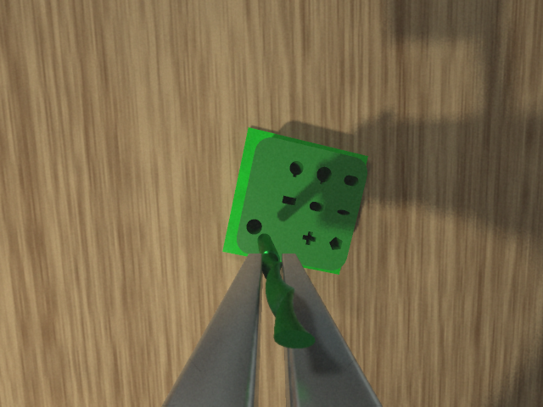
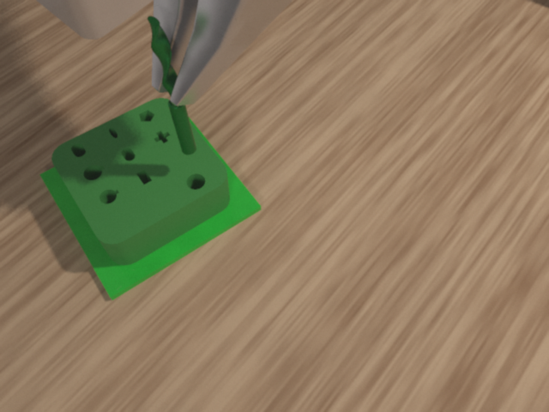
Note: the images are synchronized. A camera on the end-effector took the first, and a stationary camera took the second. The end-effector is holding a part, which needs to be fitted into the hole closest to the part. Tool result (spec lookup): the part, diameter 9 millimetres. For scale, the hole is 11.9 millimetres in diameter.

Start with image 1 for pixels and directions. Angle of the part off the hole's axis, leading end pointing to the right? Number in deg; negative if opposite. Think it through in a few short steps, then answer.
Leading end at (264, 240)
50 mm back along its center line: (272, 267)
If it were straight, that would be at (265, 268)
The difference has a component of 6.9 px to the right
At about 2.44 px/mm, that's 6.9 / 2.44 = 2.8 mm
Its tail end leans asin(2.8 / 50) = 3° that way, so its leading end points to the left
So: -3
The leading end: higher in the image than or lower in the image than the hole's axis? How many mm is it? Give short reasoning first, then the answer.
Leading end at (264, 240), hole at (254, 226)
Gap along the axis ≈ 21.8 mm
Pushed straight in, it lands at (263, 233)
Its miss has a component of 6.5 px toward the bottom of the picture
Scale that way ≈ 1.3 px/mm
Offset = 6.5 / 1.3 = 5.0 mm
So: 5.0 mm lower
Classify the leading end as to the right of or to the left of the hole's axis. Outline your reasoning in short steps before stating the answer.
Leading end at (264, 240), hole at (254, 226)
Gap along the axis ≈ 21.8 mm
Pushed straight in, it lands at (263, 233)
Its miss has a component of 9.5 px to the right
Scale that way ≈ 1.32 px/mm
Offset = 9.5 / 1.32 = 7.2 mm
So: Right
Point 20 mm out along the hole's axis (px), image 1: (253, 232)
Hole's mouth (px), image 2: (195, 181)
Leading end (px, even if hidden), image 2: (189, 149)
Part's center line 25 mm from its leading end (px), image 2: (181, 121)
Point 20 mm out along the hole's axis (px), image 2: (191, 163)
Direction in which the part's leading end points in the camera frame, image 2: [0.03, 0.53, 0.85]
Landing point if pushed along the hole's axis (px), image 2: (193, 170)
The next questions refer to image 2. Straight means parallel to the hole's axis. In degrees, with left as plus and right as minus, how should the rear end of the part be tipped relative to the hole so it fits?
-2°
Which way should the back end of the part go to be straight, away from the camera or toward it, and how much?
Toward the camera, 3 degrees.
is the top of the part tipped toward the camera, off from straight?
no
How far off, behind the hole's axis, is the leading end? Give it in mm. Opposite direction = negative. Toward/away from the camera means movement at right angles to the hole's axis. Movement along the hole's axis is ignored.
8.8
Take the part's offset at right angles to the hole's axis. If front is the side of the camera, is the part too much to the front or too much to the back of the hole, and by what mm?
Too much to the back, 8.8 mm.
